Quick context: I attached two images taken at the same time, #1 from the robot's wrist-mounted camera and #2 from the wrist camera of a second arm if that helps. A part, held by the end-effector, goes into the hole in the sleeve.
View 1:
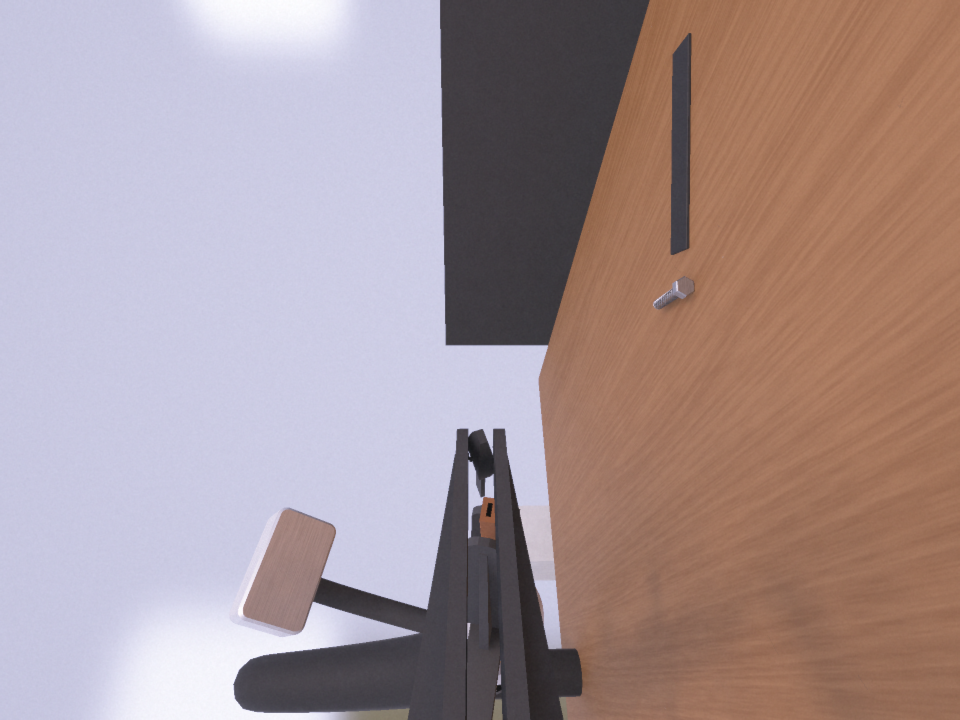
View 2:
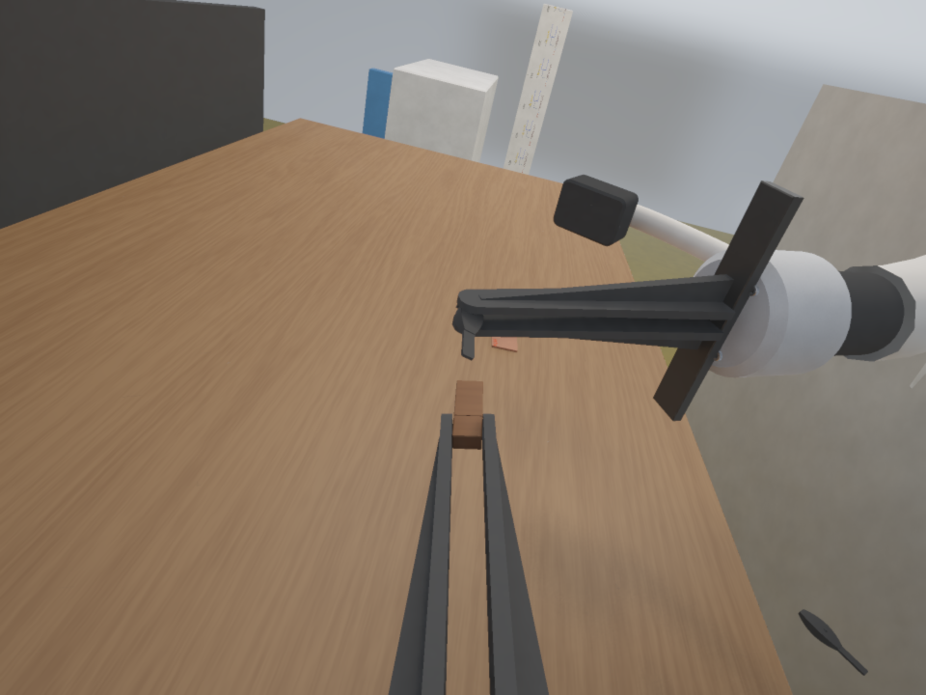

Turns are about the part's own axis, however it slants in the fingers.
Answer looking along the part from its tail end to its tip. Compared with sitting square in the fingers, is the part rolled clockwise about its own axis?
No
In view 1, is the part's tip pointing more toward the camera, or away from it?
Away
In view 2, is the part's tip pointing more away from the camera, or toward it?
Toward
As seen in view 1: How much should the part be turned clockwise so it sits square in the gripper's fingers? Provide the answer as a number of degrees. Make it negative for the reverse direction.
18
